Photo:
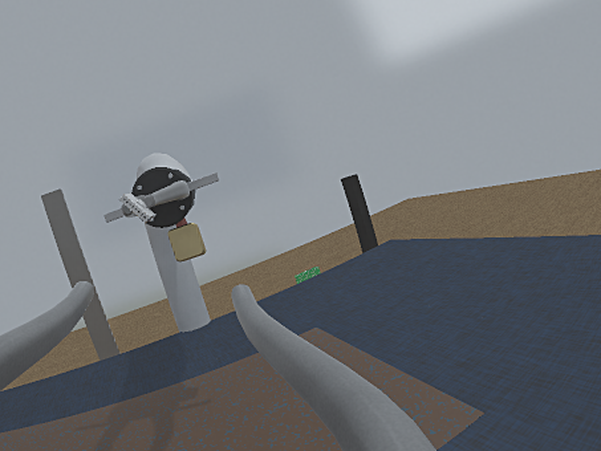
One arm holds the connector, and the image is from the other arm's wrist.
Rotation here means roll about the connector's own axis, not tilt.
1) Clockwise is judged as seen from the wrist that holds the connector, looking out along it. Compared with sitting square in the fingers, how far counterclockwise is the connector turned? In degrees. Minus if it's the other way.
-29
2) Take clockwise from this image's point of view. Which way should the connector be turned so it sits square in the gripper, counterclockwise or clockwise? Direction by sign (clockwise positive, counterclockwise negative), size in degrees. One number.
29
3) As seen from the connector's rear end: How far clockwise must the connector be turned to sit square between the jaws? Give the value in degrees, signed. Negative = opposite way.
-29
